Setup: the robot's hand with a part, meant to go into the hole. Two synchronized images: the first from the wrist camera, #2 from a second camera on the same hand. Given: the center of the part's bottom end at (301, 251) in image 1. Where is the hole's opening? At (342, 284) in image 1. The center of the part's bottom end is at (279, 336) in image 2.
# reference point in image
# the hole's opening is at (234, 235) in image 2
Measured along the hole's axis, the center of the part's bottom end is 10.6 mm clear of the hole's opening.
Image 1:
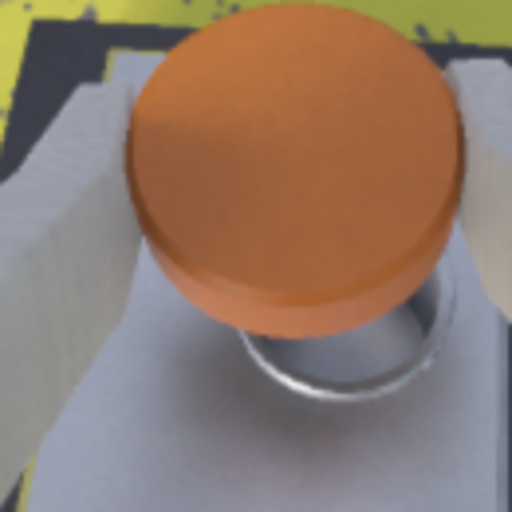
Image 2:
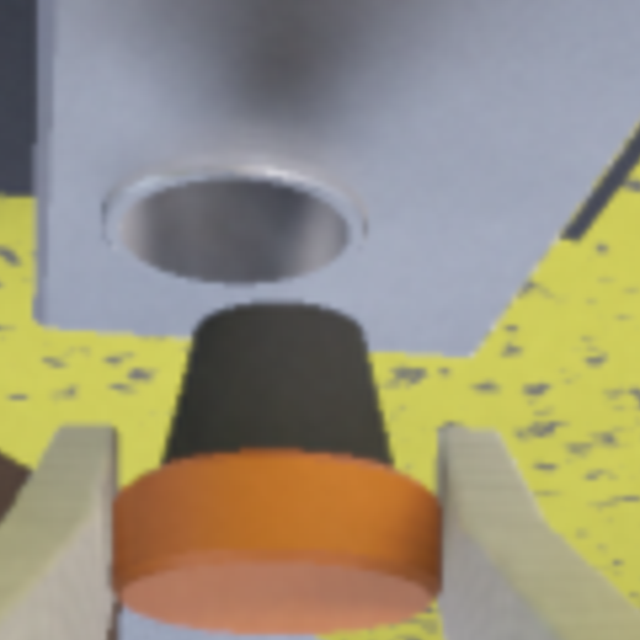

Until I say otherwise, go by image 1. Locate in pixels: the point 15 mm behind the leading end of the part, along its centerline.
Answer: (297, 193)
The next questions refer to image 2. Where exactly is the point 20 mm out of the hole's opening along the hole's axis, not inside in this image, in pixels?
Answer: (231, 426)
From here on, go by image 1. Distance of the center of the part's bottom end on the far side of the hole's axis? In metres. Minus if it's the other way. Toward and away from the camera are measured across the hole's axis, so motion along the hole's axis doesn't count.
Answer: -0.0001
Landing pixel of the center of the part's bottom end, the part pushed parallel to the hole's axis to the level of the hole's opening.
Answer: (303, 286)
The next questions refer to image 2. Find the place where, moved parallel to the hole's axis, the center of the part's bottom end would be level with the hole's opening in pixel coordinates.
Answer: (280, 236)
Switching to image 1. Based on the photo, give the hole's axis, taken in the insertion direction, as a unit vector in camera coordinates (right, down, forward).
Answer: [0.04, 0.51, 0.86]
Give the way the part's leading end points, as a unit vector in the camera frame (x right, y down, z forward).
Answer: [0.04, 0.51, 0.86]
